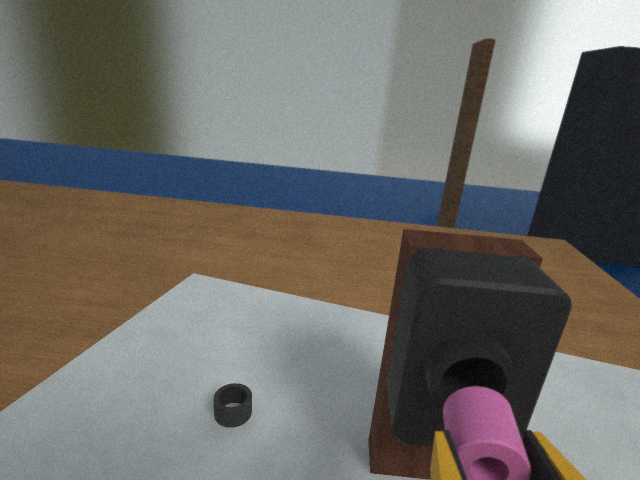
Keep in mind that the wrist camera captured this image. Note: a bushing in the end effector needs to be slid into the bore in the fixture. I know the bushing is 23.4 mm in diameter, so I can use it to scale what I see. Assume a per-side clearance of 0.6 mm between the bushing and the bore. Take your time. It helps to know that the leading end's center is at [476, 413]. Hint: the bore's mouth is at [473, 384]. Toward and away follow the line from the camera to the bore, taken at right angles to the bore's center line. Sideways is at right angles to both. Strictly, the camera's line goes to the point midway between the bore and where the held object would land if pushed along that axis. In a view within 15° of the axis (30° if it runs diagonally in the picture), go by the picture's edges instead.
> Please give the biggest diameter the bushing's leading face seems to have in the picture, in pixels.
69 px

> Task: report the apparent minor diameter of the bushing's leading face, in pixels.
52 px

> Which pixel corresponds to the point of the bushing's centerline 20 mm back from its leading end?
[487, 460]

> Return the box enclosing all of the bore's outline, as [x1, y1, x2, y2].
[439, 357, 506, 409]

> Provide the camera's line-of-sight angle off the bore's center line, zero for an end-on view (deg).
43.9°

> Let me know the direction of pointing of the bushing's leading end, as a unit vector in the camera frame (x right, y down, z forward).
[0.20, -0.34, 0.92]

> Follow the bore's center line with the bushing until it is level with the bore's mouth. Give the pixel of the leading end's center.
[469, 394]

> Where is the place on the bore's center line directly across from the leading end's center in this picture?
[480, 402]

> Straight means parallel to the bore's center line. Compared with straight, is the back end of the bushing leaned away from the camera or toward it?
Toward the camera

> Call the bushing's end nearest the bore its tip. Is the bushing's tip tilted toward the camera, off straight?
No.

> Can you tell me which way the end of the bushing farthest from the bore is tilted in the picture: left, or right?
Left

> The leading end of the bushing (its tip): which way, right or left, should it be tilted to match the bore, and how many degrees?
Left, 6.7°

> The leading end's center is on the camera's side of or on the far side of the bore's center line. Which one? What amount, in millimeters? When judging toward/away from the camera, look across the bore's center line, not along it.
far side, 4 mm

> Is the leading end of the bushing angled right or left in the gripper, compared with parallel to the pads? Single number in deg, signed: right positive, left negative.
11.4

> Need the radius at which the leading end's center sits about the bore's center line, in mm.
5 mm
